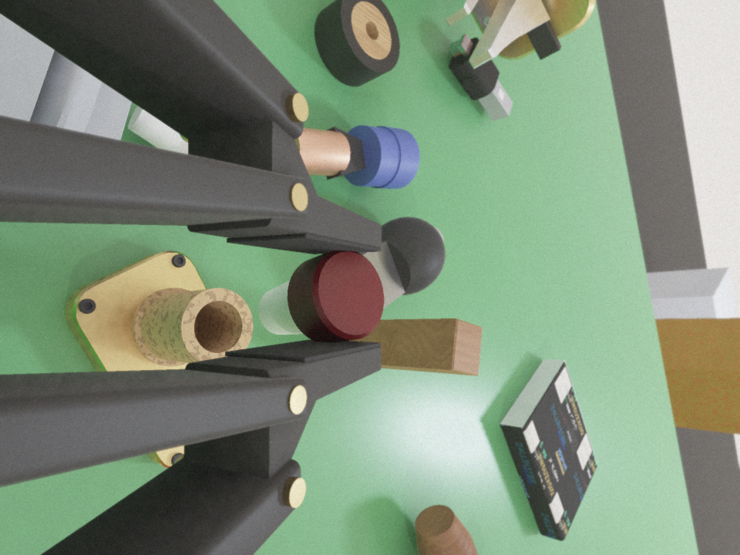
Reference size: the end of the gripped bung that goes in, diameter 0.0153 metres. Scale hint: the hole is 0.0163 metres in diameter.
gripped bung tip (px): [278, 311]
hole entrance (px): [219, 326]
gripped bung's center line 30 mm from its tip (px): [345, 294]
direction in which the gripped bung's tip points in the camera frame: [-0.65, 0.18, 0.74]
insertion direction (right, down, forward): [-0.70, 0.07, 0.72]
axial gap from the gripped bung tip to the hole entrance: 27.1 mm
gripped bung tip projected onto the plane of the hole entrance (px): [230, 313]

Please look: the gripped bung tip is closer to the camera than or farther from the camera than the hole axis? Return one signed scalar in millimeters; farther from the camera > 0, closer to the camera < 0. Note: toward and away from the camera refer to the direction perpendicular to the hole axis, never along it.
+3.9

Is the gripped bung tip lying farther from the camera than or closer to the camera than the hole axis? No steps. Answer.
farther

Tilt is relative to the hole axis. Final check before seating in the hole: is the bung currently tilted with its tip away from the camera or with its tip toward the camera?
It is tilted with its tip 2.8° away from the camera.

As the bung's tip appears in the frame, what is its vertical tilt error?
Tip tilted down

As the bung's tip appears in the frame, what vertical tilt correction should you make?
Tip tilted up
